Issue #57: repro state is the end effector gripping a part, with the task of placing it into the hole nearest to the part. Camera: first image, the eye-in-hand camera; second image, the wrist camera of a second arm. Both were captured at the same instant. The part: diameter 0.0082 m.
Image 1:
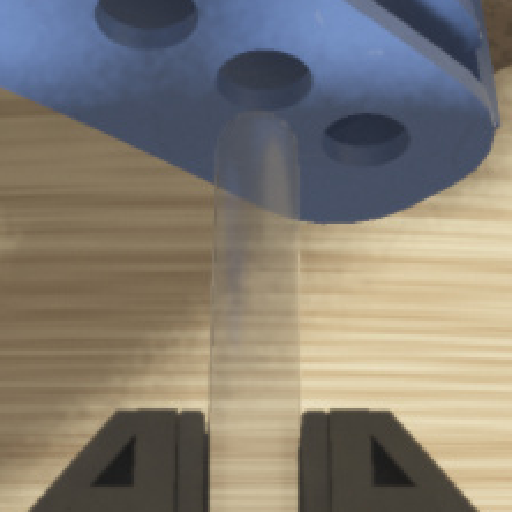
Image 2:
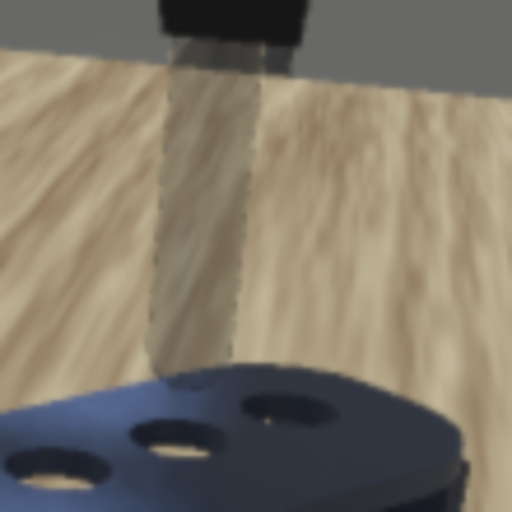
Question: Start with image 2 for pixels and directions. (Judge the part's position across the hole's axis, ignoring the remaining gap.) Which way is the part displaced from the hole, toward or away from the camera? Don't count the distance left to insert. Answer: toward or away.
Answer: toward
